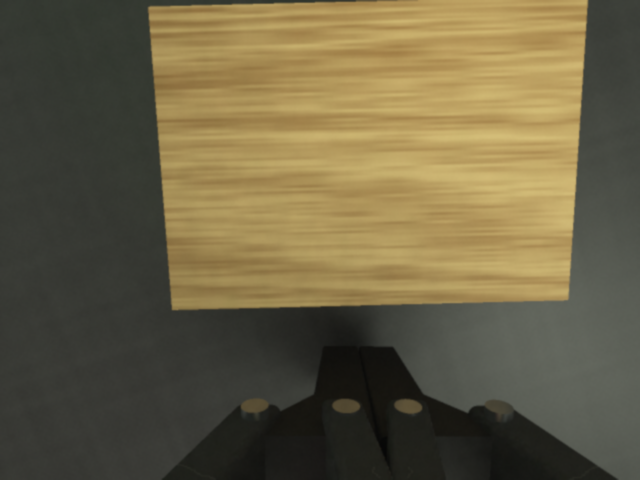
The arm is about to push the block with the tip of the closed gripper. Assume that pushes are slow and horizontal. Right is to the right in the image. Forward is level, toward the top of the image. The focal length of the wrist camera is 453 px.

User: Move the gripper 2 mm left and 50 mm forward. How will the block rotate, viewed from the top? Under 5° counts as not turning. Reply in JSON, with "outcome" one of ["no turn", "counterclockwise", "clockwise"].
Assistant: {"outcome": "no turn"}

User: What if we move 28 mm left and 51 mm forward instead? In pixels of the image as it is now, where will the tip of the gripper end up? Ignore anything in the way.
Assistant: (237, 162)

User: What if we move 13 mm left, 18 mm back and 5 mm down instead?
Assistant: (305, 432)
